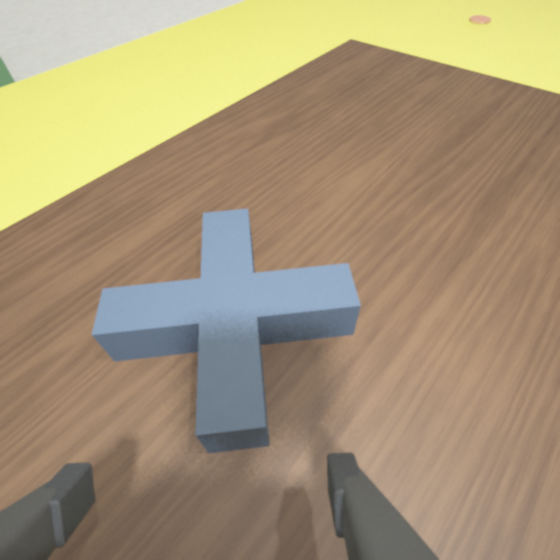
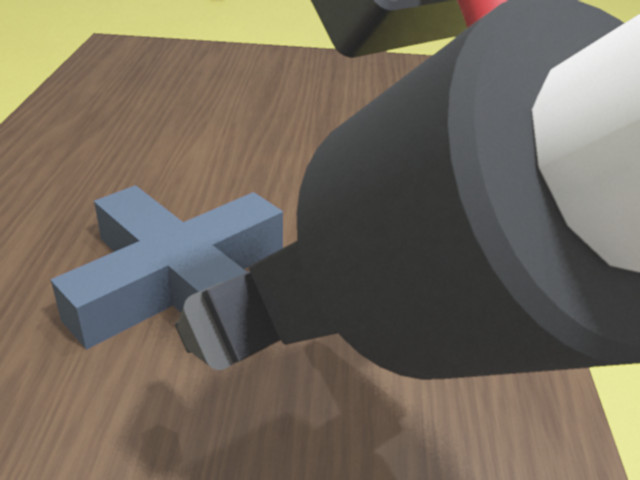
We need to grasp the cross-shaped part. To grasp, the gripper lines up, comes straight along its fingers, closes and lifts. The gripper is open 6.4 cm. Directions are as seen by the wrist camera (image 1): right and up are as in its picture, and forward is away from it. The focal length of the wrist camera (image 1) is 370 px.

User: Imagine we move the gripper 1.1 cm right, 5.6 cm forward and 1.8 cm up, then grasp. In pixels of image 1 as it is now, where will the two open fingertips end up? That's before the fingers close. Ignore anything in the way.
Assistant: (186, 367) and (336, 361)

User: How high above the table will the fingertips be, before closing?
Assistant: 1.0 cm

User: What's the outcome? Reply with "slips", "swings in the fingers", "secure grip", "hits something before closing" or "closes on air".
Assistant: secure grip

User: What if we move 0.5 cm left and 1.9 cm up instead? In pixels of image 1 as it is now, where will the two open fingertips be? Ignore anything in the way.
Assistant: (78, 414) and (310, 405)

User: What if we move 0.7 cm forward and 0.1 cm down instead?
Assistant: (105, 473) and (324, 464)
